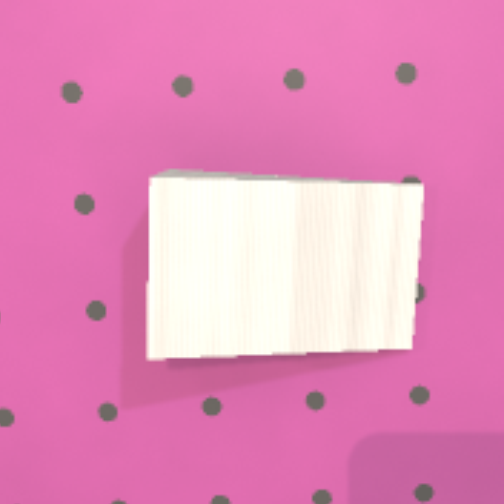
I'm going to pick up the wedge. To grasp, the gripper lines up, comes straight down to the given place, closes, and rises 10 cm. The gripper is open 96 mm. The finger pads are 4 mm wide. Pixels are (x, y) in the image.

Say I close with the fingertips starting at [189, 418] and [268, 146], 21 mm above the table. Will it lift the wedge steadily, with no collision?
Yes
